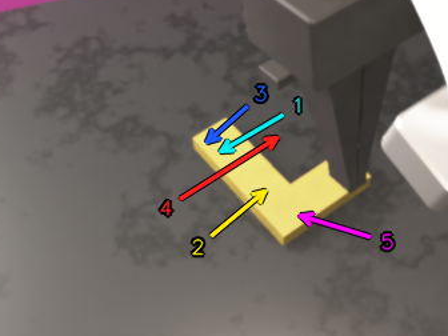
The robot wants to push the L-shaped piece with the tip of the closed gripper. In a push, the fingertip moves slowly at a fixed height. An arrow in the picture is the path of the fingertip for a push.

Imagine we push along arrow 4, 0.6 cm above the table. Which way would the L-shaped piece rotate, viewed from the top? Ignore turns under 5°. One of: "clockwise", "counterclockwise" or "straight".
clockwise

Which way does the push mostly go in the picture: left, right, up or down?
right

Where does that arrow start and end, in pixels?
From (181, 198) to (276, 137)
